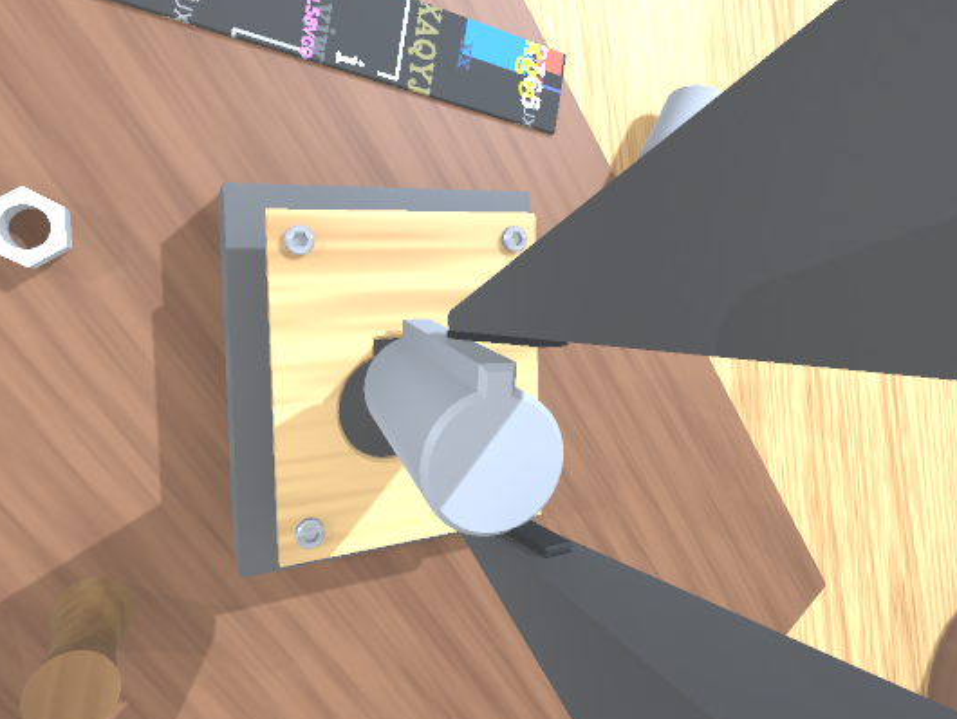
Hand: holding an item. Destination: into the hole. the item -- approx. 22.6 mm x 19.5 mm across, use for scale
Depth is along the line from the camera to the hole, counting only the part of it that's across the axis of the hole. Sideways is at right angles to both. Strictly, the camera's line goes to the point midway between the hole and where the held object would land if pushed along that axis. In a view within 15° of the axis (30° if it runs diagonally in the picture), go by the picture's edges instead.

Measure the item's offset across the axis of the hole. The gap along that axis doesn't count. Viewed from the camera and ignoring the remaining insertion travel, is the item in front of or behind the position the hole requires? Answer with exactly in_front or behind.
behind

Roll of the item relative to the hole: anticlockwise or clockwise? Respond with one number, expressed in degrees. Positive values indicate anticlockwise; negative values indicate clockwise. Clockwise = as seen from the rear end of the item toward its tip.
-2

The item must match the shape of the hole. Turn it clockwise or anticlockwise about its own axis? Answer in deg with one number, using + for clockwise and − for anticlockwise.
-2

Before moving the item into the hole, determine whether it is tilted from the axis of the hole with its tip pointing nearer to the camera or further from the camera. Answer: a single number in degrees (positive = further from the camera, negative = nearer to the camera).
4

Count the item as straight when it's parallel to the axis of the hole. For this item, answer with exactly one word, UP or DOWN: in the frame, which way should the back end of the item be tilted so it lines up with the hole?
UP
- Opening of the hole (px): [391, 407]
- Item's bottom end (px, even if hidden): [413, 385]
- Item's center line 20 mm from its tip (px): [445, 415]
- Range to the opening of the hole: 11.5 cm
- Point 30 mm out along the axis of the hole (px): [459, 447]
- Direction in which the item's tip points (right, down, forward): [-0.26, -0.12, 0.96]
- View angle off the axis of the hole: 22 degrees
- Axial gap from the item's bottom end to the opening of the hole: 0.1 cm
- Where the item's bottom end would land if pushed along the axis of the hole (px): [410, 383]
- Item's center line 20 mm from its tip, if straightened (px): [458, 404]
